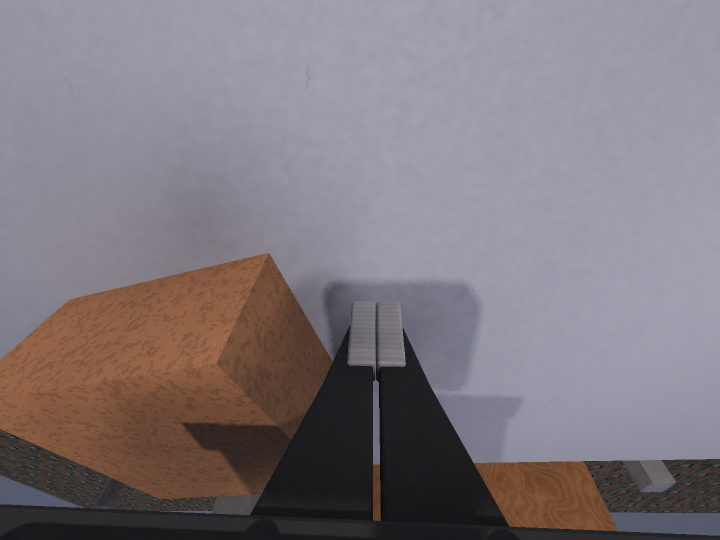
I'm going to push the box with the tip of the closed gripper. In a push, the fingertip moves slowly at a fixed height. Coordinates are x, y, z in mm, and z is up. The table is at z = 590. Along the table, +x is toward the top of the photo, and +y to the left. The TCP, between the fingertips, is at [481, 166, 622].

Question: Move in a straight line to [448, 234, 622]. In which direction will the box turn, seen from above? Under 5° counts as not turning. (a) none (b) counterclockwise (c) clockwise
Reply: b
